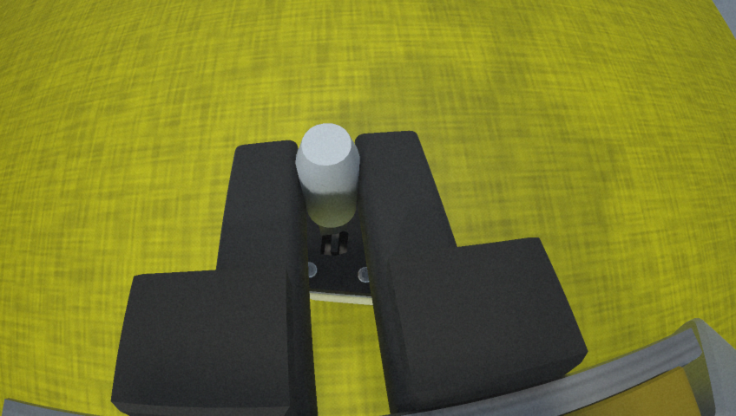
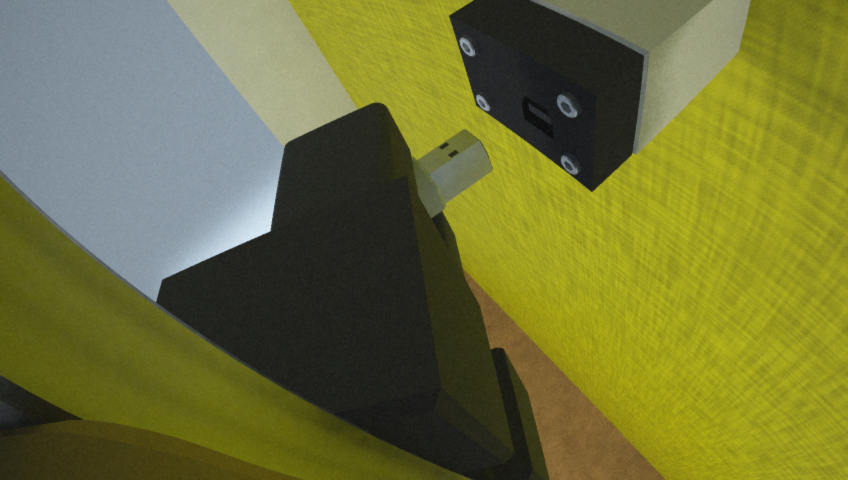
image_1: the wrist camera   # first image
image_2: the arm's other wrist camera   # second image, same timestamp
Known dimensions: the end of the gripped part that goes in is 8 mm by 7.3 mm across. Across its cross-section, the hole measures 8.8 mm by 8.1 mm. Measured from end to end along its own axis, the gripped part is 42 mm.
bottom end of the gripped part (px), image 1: [333, 220]
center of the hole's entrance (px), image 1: [334, 241]
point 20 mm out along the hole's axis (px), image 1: [330, 225]
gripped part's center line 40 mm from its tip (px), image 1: [326, 148]
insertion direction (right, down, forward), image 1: [-0.03, 0.30, 0.95]
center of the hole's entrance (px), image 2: [537, 116]
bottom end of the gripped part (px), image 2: [477, 147]
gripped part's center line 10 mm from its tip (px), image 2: [436, 175]
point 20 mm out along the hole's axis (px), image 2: [463, 175]
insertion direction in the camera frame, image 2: [0.77, -0.63, 0.08]
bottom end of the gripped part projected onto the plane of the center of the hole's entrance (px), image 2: [526, 109]
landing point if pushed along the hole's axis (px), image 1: [335, 232]
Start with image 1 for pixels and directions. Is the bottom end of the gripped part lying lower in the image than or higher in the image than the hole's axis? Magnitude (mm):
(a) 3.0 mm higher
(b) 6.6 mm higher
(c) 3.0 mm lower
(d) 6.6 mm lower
a
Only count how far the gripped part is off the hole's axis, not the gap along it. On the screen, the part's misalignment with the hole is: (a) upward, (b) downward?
(a) upward
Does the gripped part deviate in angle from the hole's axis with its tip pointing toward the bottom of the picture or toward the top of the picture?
down
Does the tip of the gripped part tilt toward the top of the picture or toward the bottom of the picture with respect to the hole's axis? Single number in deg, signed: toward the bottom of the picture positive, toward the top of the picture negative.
4.1
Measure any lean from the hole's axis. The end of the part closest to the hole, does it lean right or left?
It leans left.
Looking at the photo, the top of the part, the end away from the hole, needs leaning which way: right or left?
left
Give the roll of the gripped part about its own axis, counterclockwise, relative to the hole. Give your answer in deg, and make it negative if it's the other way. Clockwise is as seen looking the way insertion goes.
10.9
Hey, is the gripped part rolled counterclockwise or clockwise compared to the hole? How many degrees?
counterclockwise, 10.9°
